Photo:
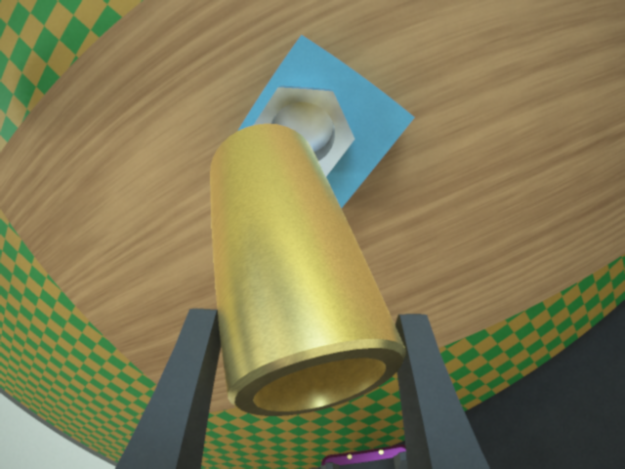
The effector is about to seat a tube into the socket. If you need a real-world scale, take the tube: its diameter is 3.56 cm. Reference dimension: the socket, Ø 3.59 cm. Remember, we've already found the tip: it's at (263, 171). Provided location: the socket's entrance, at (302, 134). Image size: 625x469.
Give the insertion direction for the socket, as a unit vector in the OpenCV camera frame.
[0.01, -0.50, 0.87]
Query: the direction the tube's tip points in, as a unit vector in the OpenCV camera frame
[-0.25, -0.69, 0.68]
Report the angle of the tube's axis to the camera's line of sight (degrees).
35°
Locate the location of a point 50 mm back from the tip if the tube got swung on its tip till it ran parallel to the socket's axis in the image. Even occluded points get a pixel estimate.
(230, 254)
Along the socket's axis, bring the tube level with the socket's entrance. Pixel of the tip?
(283, 126)
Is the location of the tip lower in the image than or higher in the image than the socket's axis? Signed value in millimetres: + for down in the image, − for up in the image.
-5
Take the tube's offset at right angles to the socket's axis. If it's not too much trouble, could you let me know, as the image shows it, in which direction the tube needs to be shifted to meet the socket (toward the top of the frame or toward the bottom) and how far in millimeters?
Toward the bottom of the frame, 5 mm
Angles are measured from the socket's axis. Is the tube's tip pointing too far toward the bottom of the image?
No
